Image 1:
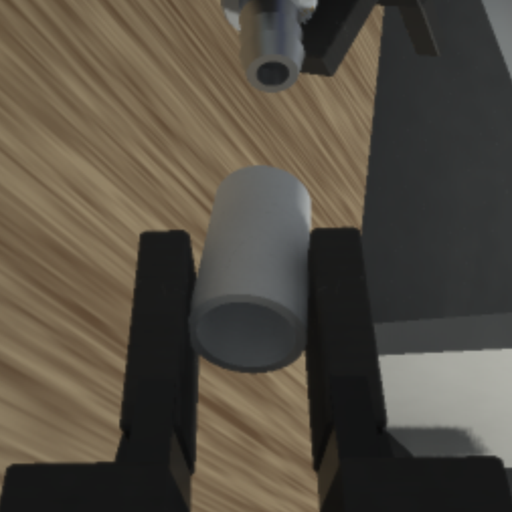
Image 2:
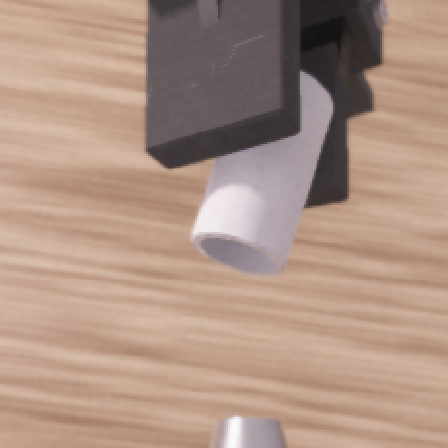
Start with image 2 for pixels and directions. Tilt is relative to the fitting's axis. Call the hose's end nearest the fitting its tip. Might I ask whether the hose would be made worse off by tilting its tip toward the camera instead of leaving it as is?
No

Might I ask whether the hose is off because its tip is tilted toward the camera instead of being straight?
No

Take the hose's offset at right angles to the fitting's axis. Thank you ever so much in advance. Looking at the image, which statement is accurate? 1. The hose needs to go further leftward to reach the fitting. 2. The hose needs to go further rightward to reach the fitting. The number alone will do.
2

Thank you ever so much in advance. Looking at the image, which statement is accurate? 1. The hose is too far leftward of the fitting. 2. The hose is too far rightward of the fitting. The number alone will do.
1

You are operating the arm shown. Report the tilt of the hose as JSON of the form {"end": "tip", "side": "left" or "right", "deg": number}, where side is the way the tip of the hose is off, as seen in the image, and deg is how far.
{"end": "tip", "side": "left", "deg": 17}

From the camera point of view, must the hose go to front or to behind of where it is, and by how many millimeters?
To front, 4 mm

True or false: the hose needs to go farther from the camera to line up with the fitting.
False

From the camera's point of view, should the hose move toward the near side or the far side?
Toward the near side.
